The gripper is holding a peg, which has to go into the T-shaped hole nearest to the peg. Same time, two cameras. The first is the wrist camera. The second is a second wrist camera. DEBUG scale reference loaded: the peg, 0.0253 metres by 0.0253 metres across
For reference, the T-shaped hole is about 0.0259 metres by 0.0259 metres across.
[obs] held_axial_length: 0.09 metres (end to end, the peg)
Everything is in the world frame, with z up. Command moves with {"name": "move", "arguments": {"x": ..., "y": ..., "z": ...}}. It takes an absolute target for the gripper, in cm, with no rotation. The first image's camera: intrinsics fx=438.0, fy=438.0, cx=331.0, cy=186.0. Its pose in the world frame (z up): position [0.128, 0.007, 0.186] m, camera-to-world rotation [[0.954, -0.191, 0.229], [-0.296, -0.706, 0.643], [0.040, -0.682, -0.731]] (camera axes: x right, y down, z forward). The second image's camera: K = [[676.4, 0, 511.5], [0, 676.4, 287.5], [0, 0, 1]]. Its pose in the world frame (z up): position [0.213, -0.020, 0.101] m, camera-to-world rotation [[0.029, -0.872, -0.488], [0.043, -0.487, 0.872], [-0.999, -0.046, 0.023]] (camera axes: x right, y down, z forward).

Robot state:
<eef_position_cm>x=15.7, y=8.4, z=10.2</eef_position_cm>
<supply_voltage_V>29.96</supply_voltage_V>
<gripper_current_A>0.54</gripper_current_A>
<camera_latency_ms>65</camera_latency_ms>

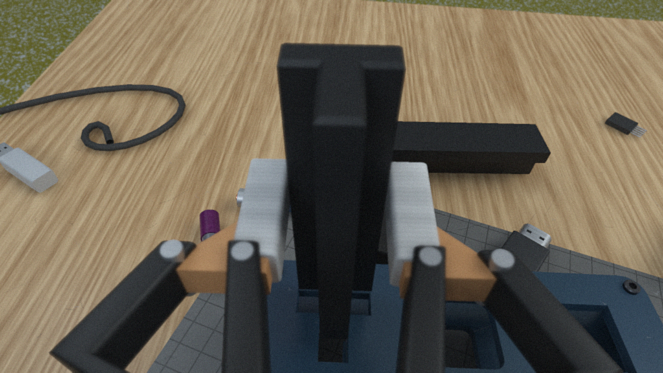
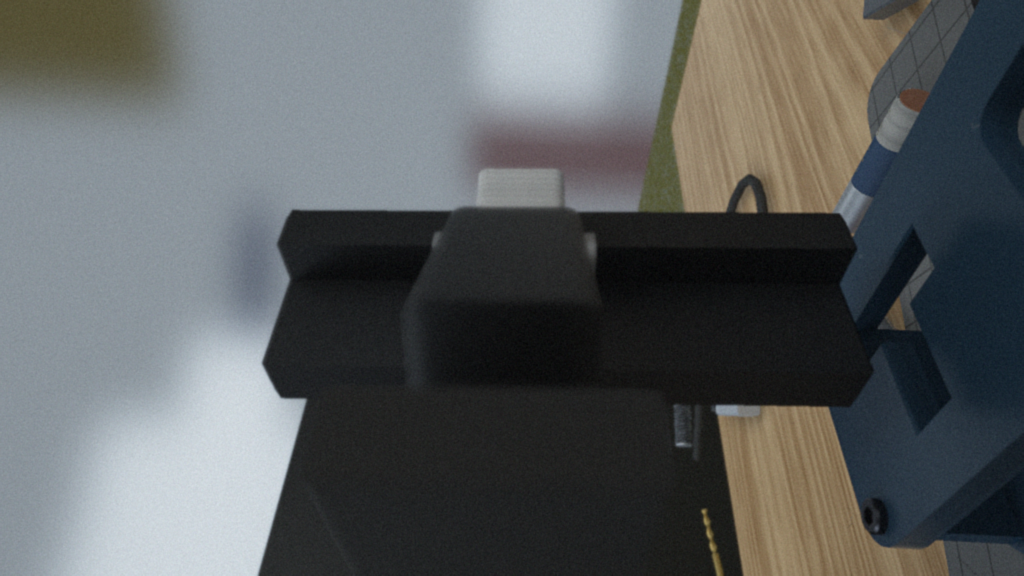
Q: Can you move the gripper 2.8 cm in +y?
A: {"name": "move", "arguments": {"x": 15.7, "y": 11.2, "z": 10.2}}
